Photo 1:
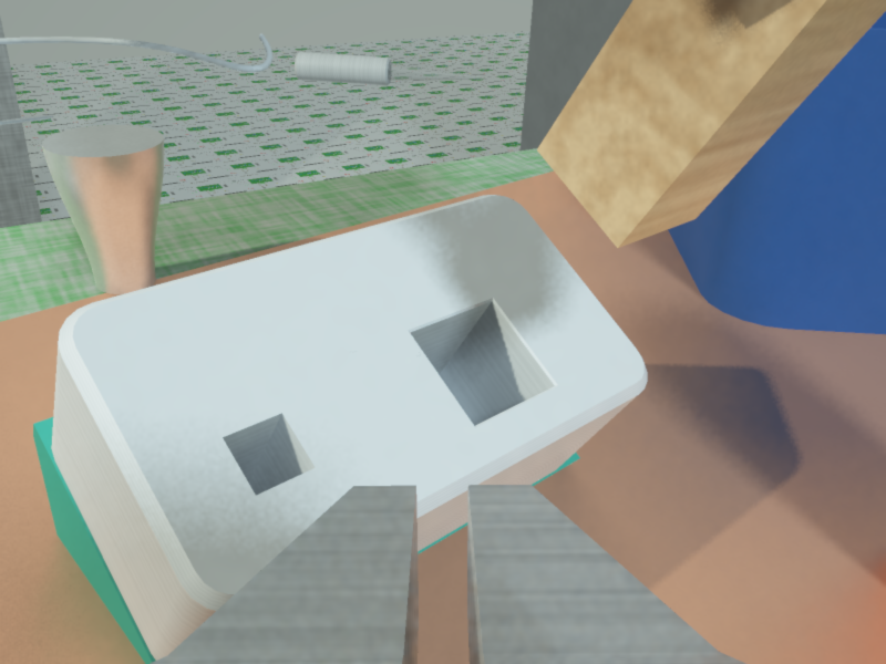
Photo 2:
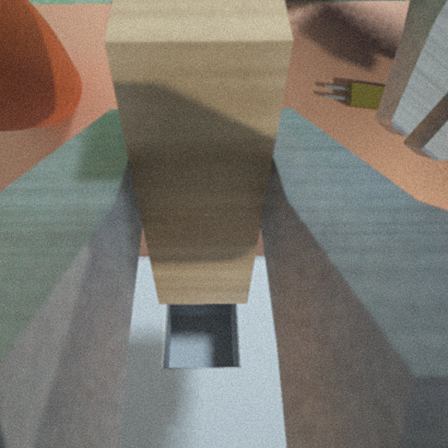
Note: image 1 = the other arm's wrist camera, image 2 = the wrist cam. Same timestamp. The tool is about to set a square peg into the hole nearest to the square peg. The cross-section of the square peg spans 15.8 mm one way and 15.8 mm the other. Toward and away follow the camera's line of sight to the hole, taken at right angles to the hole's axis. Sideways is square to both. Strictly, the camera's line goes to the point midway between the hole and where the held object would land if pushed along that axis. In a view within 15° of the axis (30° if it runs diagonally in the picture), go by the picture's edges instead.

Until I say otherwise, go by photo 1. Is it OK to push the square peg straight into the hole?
Yes. It's lined up and straight, so guide it straight in.
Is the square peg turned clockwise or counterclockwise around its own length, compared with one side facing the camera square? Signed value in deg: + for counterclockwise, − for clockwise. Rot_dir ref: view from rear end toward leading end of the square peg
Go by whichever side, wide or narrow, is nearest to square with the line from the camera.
-22
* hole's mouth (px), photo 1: (484, 358)
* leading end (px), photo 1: (617, 185)
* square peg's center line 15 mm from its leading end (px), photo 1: (690, 91)
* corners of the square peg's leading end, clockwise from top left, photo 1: (536, 150), (618, 130), (695, 219), (617, 248)
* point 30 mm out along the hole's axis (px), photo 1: (577, 238)
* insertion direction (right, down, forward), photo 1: [-0.37, 0.56, 0.74]
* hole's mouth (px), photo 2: (200, 323)
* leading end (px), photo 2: (202, 257)
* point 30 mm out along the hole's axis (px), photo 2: (200, 278)
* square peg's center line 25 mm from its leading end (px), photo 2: (201, 192)
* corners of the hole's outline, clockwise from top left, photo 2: (166, 284), (234, 283), (239, 366), (162, 367)
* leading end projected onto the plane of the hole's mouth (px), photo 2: (202, 322)
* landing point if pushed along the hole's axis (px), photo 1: (482, 360)
